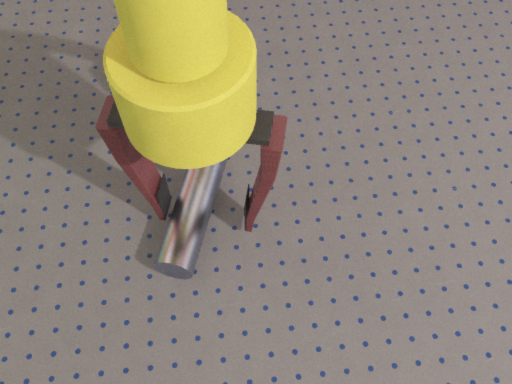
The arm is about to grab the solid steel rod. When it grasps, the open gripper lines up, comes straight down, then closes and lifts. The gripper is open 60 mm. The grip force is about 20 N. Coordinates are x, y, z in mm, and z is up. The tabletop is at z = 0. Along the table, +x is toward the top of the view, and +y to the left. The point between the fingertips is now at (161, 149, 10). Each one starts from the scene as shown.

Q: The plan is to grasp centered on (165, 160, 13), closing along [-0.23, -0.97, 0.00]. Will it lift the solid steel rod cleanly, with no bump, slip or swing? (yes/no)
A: yes

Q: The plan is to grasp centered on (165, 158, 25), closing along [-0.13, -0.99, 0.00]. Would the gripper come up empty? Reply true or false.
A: true

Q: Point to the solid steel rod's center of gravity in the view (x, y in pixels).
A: (193, 207)

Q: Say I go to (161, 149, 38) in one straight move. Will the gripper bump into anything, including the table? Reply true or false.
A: false

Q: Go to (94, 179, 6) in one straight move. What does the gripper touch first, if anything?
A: Nothing

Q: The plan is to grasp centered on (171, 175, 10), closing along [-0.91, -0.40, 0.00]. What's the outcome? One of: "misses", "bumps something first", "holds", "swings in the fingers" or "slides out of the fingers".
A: bumps something first

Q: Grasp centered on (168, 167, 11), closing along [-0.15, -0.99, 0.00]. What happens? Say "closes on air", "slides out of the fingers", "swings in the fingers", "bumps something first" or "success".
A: success

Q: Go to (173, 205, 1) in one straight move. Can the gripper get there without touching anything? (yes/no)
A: no

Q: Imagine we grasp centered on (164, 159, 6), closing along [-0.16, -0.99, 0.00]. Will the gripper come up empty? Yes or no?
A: No

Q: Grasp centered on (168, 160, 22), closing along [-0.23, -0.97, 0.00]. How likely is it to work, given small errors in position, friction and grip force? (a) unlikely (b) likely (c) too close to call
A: c

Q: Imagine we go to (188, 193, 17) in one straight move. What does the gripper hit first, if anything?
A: The solid steel rod

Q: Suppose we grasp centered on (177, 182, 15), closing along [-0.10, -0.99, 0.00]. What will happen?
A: A finger hits the solid steel rod on the way in.

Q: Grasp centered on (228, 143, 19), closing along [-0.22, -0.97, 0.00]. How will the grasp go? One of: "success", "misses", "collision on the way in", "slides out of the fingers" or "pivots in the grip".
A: misses

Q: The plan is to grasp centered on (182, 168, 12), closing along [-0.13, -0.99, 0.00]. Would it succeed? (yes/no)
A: yes
